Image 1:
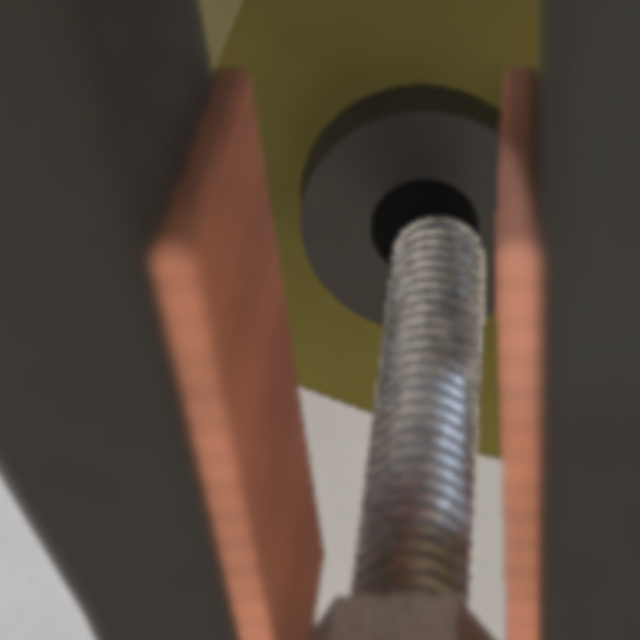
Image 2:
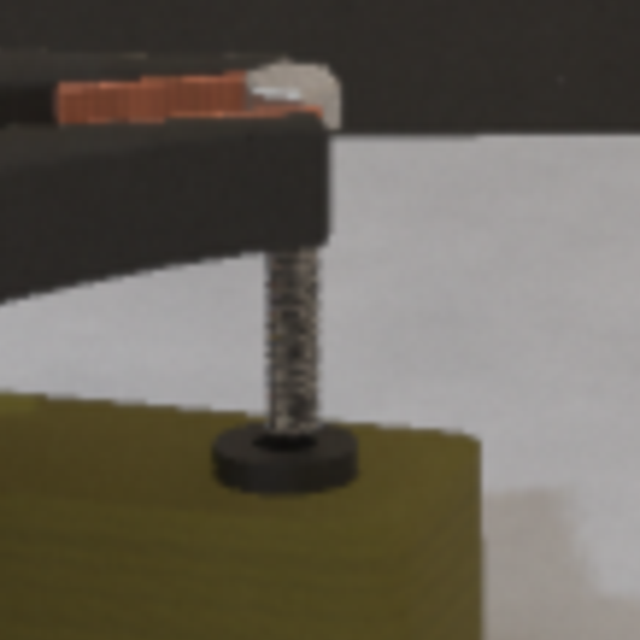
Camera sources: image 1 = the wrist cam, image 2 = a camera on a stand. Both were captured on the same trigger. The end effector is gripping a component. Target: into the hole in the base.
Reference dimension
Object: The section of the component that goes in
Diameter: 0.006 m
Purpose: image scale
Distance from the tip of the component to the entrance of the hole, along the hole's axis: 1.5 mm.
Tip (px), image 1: [440, 255]
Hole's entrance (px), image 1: [425, 229]
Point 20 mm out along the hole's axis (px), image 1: [444, 426]
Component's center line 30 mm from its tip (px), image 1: [410, 589]
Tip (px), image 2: [293, 426]
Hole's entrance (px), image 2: [285, 442]
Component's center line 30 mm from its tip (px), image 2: [292, 165]
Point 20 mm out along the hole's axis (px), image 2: [281, 263]
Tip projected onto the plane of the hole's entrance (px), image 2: [293, 439]
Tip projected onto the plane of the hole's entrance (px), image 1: [438, 242]
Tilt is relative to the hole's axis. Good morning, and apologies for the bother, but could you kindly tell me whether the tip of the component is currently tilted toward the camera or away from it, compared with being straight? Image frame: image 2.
Away
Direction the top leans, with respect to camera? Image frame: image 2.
Toward the camera.
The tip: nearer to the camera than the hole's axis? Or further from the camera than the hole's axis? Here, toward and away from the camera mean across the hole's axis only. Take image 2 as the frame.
Further
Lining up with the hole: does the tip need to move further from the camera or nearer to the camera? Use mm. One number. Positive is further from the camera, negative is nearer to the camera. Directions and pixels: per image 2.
-1.0
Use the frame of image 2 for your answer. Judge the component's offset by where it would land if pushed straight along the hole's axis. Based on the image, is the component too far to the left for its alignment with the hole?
No
